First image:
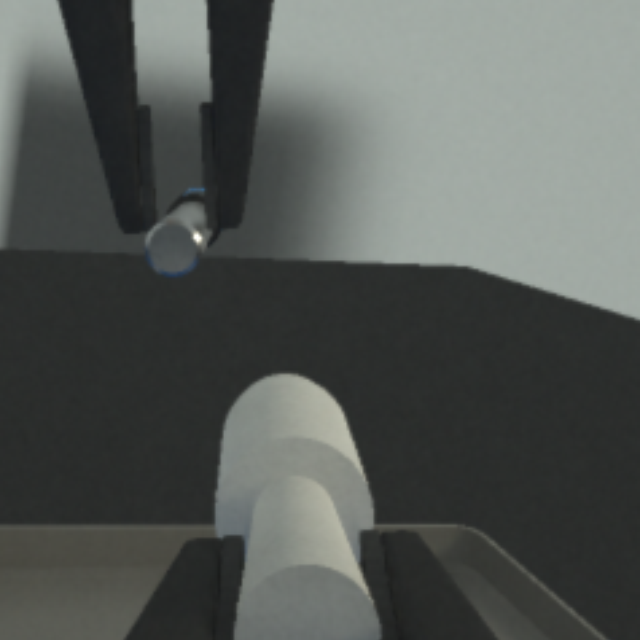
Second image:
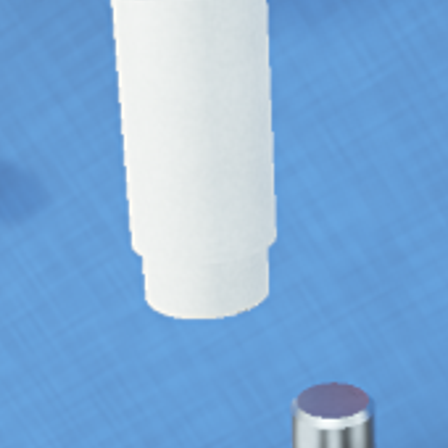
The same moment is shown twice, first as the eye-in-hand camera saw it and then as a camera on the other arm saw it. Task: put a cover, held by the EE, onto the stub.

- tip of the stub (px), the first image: (172, 248)
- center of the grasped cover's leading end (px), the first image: (284, 425)
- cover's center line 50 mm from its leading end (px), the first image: (297, 547)
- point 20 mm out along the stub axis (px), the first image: (161, 262)
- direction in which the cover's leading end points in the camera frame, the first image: [-0.01, 0.01, 1.00]
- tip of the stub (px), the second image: (332, 400)
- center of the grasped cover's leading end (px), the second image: (208, 293)
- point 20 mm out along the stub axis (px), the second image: (328, 223)
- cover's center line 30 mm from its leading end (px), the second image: (194, 73)
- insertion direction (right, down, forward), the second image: [0.03, 0.96, 0.28]
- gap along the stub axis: 0 mm
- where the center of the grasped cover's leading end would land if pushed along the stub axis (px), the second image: (208, 295)
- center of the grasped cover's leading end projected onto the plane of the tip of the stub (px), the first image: (284, 425)

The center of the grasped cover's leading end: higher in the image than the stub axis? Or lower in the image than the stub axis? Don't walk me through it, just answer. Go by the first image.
lower

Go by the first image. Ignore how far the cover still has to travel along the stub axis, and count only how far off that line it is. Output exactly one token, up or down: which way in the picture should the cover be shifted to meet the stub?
up

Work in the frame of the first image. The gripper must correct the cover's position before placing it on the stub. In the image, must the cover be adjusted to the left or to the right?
To the left

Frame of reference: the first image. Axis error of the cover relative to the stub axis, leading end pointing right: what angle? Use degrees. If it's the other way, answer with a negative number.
0

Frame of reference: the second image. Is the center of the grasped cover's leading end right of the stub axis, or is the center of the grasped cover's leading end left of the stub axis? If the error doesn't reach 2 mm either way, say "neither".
left
